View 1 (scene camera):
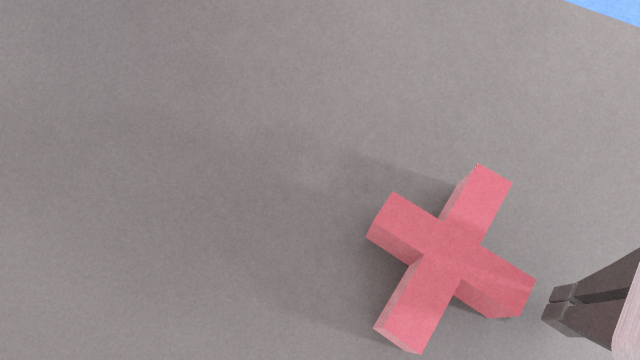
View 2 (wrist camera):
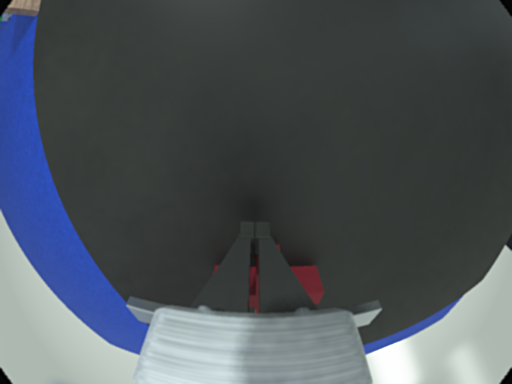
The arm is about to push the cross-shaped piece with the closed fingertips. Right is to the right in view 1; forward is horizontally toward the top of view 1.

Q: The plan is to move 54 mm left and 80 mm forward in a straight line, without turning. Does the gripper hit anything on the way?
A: Yes
